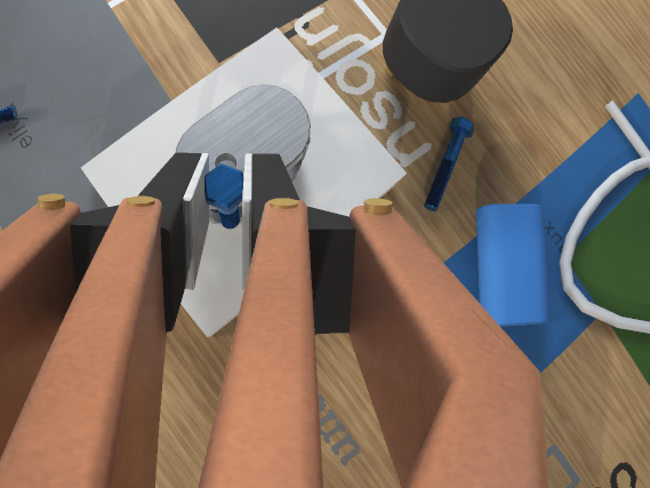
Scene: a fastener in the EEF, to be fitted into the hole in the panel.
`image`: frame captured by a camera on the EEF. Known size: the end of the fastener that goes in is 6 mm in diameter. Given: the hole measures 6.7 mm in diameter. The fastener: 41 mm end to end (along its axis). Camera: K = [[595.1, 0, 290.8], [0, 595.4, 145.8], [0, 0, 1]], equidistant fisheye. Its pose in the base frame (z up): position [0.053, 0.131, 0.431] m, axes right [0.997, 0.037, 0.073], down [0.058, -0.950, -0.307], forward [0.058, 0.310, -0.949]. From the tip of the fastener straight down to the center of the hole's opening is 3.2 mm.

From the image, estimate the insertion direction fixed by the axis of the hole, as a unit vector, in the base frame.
[0.00, 0.00, -1.00]

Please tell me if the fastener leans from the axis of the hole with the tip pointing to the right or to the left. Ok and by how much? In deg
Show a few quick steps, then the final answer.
Tip at [230, 219]
30 mm back along its center line: [226, 196]
If it were straight, that would be at [226, 196]
The difference has a component of 0.8 px to the left
At about 4.06 px/mm, that's 0.8 / 4.06 = 0.2 mm
Its upper end leans asin(0.2 / 30) = 0° that way
Answer: 0°

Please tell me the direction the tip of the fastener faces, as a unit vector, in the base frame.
[0.01, 0.00, -1.00]

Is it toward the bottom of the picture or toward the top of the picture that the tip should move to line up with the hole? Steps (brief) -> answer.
Tip at [230, 219], hole at [225, 163]
Gap along the axis ≈ 3.2 mm
Pushed straight in, it lands at [230, 221]
Its miss has a component of 57.8 px toward the bottom of the picture
Scale that way ≈ 3.2 px/mm
Offset = 57.8 / 3.2 = 18.1 mm
Answer: Up

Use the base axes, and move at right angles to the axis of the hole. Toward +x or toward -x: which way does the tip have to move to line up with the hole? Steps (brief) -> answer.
Move to the right ≈ -1.9 mm, along [1.00, 0.04, 0.00]
Move toward the bottom of the picture ≈ -18.0 mm, along [0.04, -1.00, 0.00]
x: -1.9 × 1.0 + -18.0 × 0.04 = -2.6 mm
Answer: -x

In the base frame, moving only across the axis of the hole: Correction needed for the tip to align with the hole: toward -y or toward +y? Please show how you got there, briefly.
Move to the right ≈ -1.9 mm, along [1.00, 0.04, 0.00]
Move toward the bottom of the picture ≈ -18.0 mm, along [0.04, -1.00, 0.00]
y: -1.9 × 0.04 + -18.0 × -1.0 = 17.9 mm
Answer: +y

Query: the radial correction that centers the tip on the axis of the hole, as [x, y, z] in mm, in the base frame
[-2.5, 18.0, 0.0]
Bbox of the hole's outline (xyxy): [214, 153, 236, 174]
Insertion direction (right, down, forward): [-0.07, 0.31, 0.95]
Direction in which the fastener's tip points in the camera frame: [-0.07, 0.31, 0.95]
